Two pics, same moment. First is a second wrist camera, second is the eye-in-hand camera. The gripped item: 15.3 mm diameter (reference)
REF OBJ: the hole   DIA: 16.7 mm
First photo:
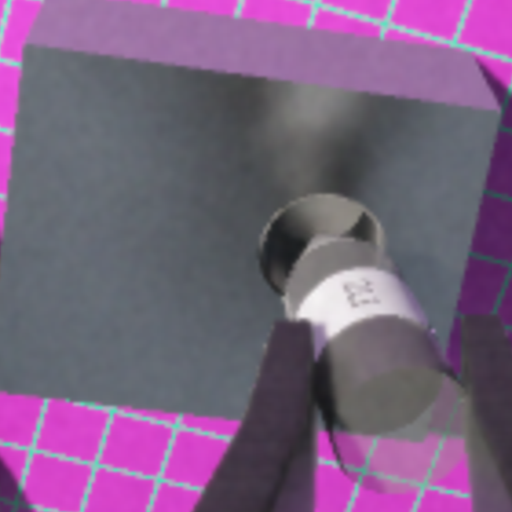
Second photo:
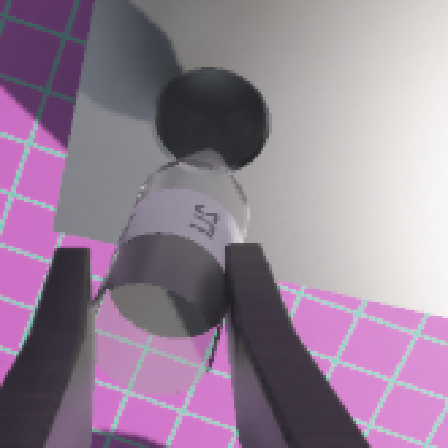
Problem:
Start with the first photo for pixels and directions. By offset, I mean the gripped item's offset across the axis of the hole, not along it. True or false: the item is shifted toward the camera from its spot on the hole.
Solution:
True

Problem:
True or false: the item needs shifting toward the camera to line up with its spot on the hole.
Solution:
False

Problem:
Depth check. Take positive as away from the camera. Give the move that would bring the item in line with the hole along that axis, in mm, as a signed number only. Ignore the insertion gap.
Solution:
+3.8

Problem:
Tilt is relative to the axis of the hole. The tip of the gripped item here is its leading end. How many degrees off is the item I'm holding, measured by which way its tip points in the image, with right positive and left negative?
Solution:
-7°

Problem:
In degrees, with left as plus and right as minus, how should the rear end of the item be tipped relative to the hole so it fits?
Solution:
+7°

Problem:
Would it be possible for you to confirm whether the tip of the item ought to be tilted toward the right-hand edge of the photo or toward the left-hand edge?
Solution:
It ought to be tilted toward the right-hand edge.
